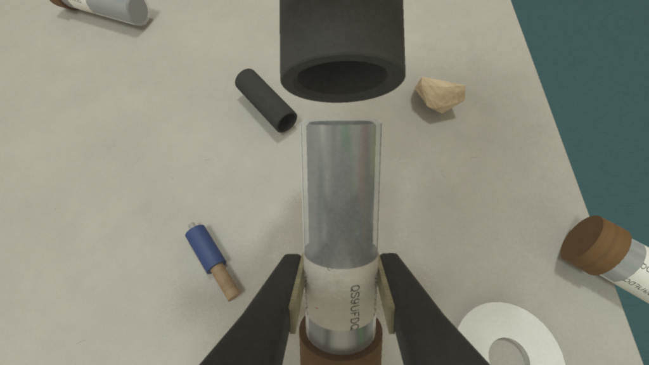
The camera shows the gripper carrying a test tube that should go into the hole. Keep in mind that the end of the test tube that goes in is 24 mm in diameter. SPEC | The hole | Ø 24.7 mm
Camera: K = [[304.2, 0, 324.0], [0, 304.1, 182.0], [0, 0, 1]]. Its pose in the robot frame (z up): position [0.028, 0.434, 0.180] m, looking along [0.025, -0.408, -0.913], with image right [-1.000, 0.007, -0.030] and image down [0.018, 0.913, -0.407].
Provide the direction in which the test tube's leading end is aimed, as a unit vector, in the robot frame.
[-0.01, -0.79, 0.62]
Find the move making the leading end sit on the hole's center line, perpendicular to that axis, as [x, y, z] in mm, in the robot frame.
[-0.4, 1.9, 5.0]
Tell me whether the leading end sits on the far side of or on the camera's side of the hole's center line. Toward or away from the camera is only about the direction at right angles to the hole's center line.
far side
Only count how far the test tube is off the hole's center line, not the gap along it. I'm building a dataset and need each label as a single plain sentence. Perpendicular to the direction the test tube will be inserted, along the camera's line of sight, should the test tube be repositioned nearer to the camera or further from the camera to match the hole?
It should be repositioned nearer to the camera.
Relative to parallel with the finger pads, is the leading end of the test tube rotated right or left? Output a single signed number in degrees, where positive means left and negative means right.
-1
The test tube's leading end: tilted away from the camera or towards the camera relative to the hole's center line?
towards
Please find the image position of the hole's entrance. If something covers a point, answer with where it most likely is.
x=342, y=83
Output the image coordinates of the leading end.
x=340, y=119
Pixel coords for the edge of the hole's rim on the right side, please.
x=387, y=81
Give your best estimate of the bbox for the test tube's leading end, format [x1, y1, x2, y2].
[303, 117, 378, 120]
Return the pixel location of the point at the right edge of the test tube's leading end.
x=378, y=118
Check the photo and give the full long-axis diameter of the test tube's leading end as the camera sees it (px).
75 px
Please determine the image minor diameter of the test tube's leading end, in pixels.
3 px
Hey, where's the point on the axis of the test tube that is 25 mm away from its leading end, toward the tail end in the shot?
x=340, y=201
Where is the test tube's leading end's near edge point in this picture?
x=340, y=120
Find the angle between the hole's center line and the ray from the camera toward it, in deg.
69 degrees
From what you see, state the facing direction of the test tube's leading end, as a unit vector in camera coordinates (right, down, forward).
[-0.01, -0.97, -0.24]
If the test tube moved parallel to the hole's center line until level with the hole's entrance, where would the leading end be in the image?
x=340, y=90
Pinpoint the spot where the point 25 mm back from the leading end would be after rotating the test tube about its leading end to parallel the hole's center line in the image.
x=342, y=205
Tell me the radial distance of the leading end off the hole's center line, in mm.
5.4 mm
